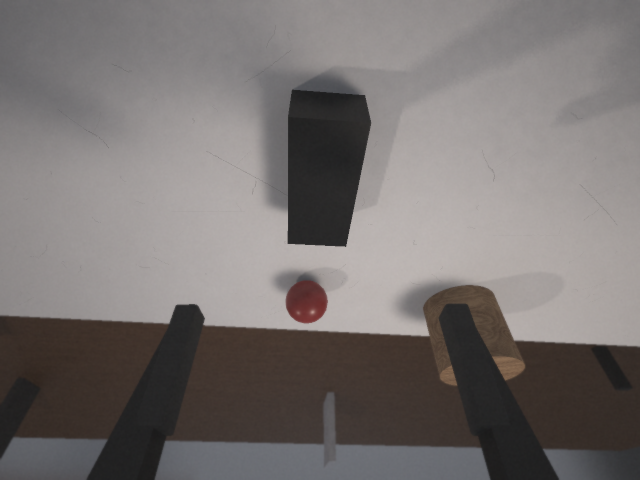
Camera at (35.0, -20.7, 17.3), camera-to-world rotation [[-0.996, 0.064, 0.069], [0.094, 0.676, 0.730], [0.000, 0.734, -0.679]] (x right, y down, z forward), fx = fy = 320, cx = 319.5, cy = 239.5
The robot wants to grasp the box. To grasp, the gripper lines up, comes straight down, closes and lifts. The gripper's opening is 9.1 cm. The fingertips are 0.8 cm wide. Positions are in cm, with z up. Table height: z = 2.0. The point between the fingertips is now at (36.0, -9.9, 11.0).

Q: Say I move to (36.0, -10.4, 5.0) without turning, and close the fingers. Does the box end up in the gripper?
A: No

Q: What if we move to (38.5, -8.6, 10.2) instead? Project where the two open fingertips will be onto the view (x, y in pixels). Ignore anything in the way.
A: (161, 314) and (372, 314)

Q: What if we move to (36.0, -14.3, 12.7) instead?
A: (119, 282) and (492, 281)

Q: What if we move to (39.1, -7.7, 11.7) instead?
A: (146, 355) and (361, 355)

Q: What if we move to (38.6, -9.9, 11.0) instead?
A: (136, 314) and (371, 314)
